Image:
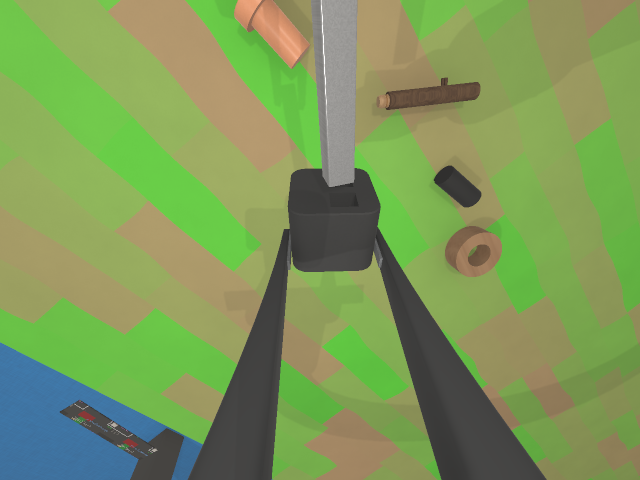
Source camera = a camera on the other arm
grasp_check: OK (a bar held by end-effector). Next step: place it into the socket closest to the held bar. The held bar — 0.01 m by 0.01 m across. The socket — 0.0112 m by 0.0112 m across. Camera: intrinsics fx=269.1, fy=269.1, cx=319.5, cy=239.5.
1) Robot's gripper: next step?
Tilt the bar's tail end 4° right and 2° away from the camera, pivoting on its tip. Roll it 13° clockwise, as seen from its tail end. Move the bar 2.6 mm right. Then slide it straight in.

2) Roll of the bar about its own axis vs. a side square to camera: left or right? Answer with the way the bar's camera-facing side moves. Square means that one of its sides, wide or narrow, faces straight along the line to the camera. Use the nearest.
right
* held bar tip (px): (338, 178)
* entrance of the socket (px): (343, 199)
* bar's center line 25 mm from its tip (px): (336, 109)
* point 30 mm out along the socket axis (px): (348, 122)
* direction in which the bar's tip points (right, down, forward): [0.07, 0.75, 0.66]
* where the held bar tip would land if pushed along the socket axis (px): (337, 199)
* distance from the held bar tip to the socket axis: 2.6 mm
